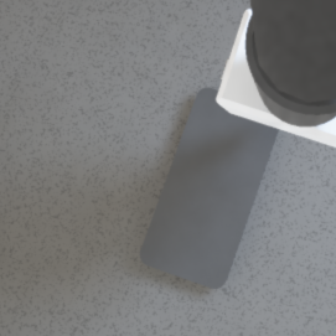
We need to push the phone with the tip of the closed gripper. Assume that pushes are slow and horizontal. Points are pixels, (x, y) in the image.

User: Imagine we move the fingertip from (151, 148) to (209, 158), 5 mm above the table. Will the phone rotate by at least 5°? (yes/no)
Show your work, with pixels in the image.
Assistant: In the image, it goes mostly right.
The center of mass is at (212, 186).
The push's line passes above the center of mass.
Pushing right, above the center of mass, turns it clockwise.
Answer: yes
